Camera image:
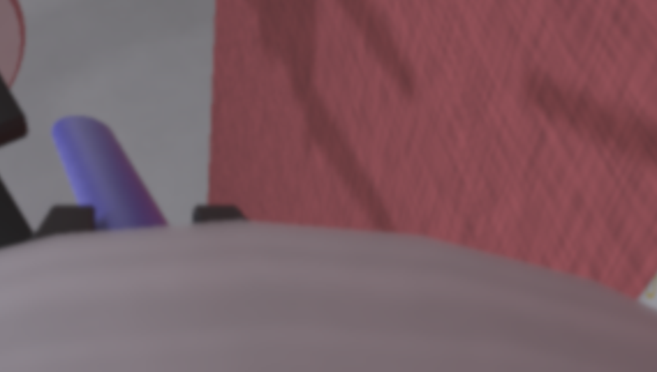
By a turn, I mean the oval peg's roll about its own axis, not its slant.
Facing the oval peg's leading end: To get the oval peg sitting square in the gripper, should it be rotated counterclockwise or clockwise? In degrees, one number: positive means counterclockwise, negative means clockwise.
-17

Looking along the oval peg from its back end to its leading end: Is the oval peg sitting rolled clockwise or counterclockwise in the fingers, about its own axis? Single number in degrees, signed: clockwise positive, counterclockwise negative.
17

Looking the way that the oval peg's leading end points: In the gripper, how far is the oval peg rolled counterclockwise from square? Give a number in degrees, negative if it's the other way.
-17
